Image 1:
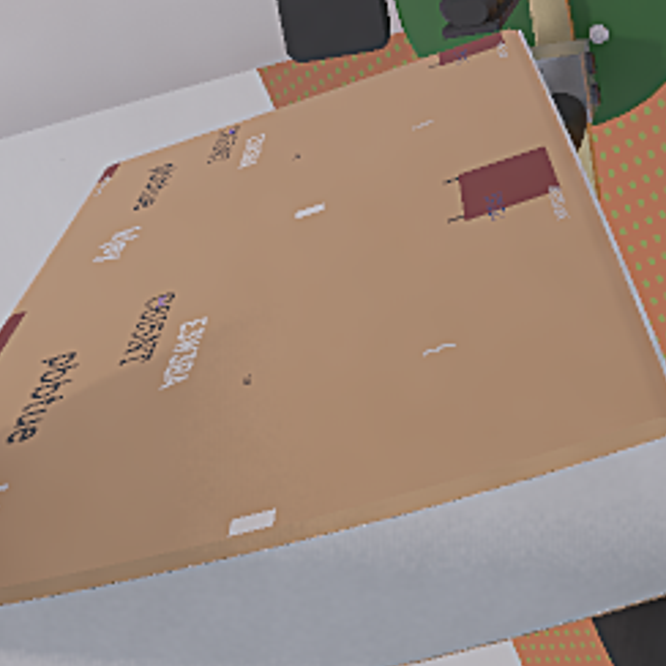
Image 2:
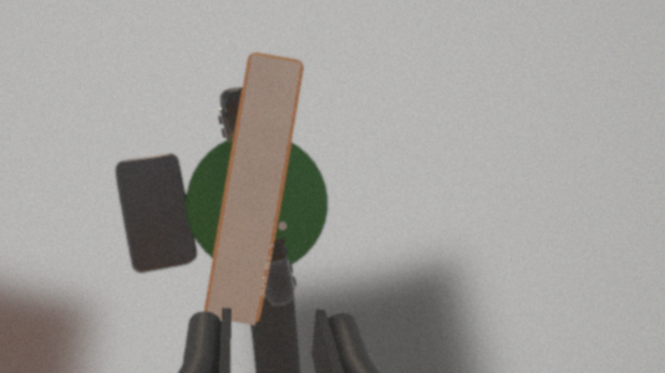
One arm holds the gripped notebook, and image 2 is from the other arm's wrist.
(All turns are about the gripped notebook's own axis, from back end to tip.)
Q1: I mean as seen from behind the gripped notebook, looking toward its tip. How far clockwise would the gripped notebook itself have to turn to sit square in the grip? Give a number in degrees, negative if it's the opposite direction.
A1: 24

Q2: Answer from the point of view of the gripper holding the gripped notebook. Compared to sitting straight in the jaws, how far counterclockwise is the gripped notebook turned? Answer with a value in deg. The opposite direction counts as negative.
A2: 24
